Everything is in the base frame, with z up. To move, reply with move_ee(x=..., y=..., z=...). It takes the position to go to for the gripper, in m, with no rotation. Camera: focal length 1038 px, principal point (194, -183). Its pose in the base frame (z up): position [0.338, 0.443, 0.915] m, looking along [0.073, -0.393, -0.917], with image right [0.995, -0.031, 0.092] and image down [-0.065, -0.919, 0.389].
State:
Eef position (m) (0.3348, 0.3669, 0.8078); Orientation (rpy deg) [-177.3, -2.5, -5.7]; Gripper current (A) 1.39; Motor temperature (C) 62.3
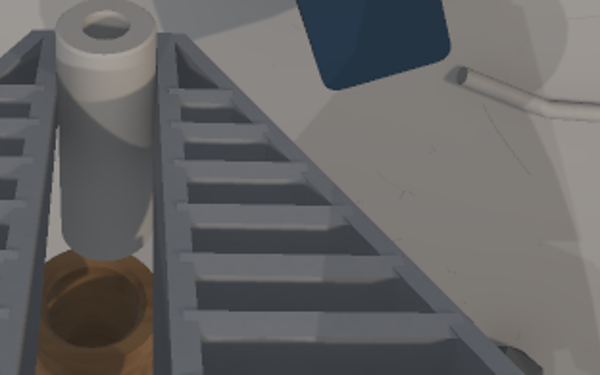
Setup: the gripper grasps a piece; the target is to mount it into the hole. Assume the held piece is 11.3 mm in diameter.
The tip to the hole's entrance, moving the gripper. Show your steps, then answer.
Now at (0.3348, 0.3669, 0.8078)
Move by (-0.0024, -0.0096, 0.0026)
x: 0.3348 - 0.0024 = 0.3324
y: 0.3669 - 0.0096 = 0.3573
z: 0.8078 + 0.0026 = 0.8104
Answer: move_ee(x=0.3324, y=0.3573, z=0.8104)

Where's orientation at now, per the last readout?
[-177.3, -2.5, -5.7]
